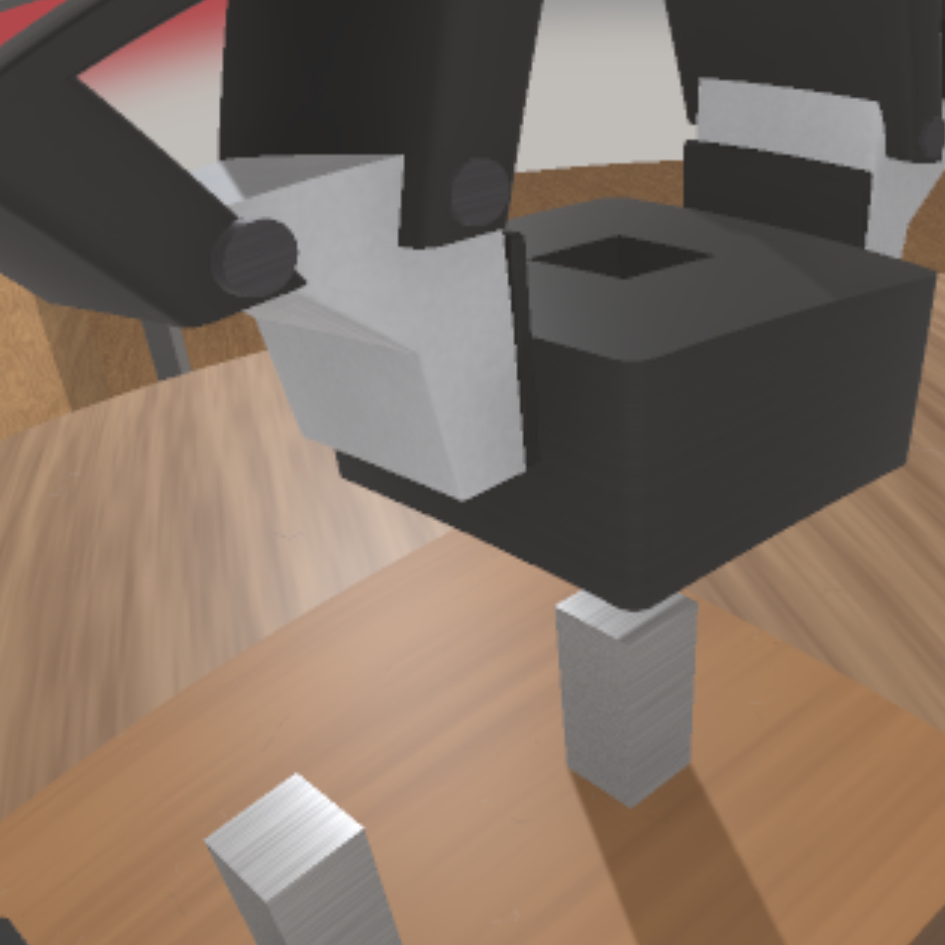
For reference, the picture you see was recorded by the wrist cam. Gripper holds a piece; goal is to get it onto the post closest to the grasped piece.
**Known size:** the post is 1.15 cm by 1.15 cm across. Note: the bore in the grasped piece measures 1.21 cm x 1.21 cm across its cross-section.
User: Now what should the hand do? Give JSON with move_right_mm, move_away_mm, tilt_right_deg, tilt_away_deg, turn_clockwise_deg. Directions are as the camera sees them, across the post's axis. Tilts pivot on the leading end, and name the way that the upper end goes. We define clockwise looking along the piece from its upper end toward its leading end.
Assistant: {"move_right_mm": 0.0, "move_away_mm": 0.0, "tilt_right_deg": 0, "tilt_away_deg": 0, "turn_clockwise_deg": 0}

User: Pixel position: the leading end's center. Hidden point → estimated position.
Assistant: [624, 453]

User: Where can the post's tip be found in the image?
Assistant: [626, 603]

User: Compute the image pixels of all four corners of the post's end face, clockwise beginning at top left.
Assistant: [554, 606], [624, 565], [698, 602], [628, 645]

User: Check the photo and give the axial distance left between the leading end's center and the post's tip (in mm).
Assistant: 19 mm

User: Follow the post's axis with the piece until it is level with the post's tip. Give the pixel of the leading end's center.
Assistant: [626, 603]
